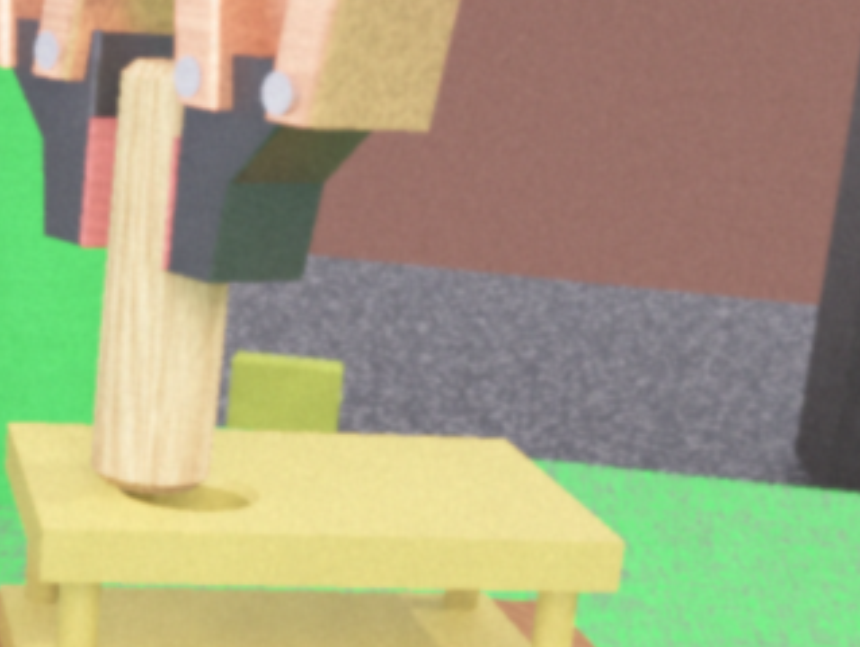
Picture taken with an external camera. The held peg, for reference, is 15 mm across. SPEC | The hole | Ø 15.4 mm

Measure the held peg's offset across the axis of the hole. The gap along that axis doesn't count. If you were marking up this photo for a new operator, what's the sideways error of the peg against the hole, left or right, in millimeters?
Left, 5.1 mm
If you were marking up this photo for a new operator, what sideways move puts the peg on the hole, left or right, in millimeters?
Right, 5.1 mm
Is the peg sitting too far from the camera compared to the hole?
Yes
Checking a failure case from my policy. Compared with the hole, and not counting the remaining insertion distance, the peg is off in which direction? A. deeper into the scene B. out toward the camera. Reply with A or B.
A
